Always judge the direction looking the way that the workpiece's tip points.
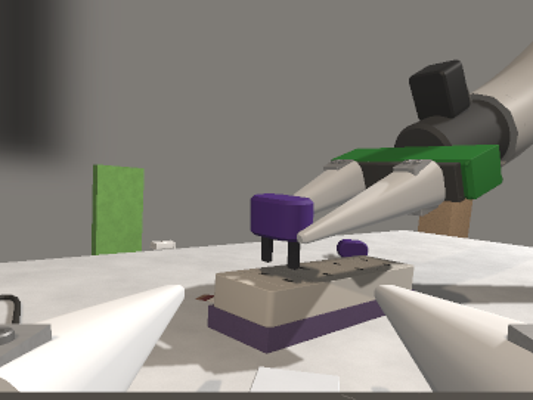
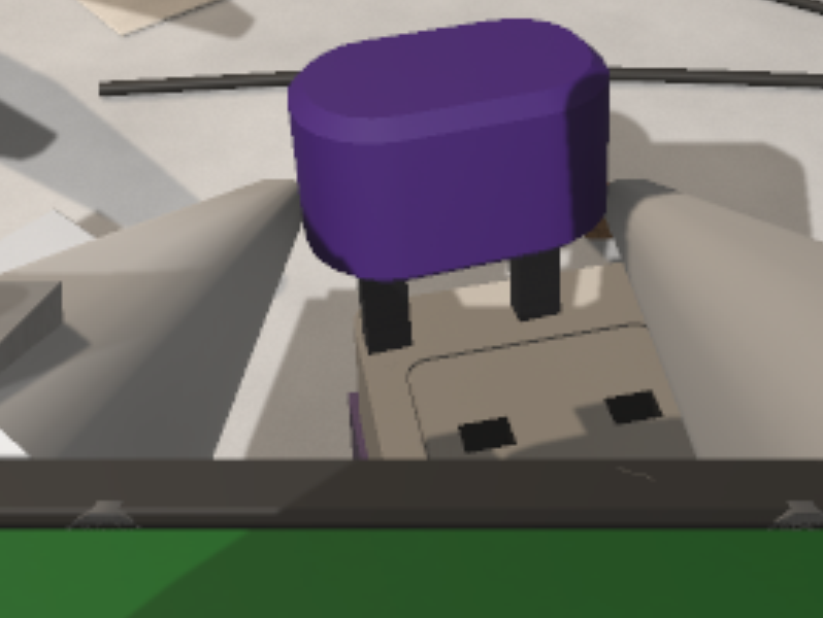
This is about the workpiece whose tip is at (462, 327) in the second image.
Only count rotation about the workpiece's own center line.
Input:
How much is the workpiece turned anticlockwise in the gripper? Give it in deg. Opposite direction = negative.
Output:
+15
